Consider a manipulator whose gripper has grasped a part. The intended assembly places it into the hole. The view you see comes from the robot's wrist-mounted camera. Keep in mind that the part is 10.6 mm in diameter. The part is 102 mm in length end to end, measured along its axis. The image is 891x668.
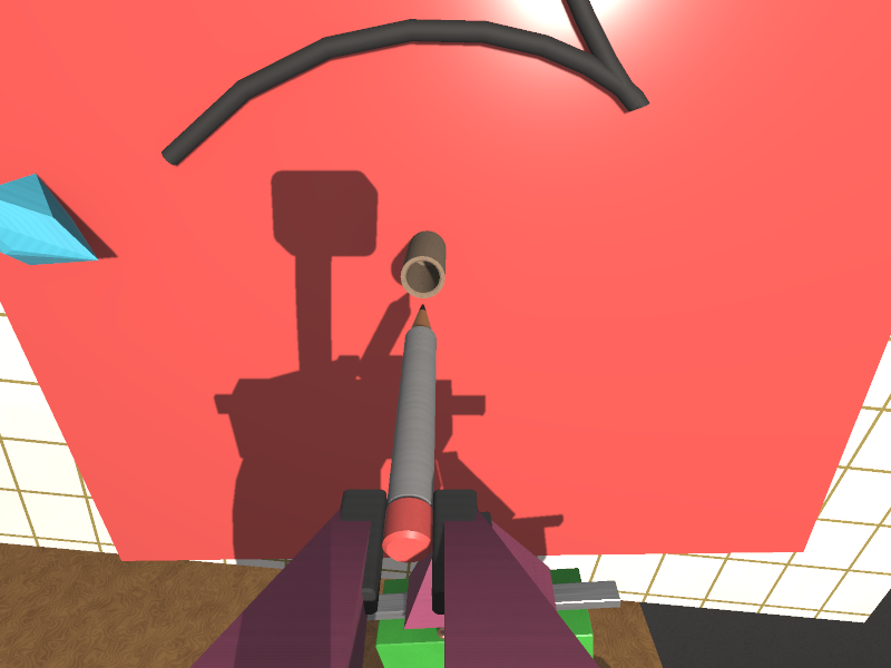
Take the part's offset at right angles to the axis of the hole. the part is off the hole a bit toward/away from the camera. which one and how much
away, 9.9 mm

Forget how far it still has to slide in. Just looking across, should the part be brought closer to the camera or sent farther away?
closer

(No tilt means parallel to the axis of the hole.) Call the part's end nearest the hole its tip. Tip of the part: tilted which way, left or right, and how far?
2° to the left

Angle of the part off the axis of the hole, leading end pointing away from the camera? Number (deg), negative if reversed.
-7

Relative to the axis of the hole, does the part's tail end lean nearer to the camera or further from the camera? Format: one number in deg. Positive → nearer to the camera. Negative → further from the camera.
-7
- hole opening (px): [422, 277]
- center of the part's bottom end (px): [422, 305]
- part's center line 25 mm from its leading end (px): [420, 342]
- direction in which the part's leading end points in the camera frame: [0.00, -0.56, 0.83]
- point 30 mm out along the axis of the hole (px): [417, 309]
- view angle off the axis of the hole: 20°
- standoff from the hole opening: 2.8 mm
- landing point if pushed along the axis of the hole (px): [423, 302]
